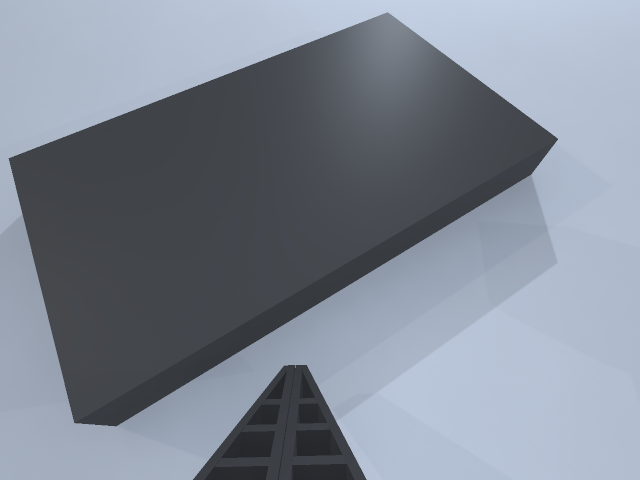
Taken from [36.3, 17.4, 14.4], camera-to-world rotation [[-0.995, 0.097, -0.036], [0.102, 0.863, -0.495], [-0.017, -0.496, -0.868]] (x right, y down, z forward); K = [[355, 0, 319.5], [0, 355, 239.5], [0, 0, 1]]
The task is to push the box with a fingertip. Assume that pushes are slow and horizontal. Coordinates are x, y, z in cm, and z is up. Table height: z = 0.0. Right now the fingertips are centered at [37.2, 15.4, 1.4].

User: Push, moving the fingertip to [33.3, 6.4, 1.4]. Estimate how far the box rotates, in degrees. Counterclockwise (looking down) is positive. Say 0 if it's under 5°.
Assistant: 18

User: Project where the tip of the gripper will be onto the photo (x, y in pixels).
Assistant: [364, 168]

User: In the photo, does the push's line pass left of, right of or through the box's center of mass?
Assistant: Right of it

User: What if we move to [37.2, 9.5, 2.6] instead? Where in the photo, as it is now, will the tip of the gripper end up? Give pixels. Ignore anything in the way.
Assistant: [283, 218]
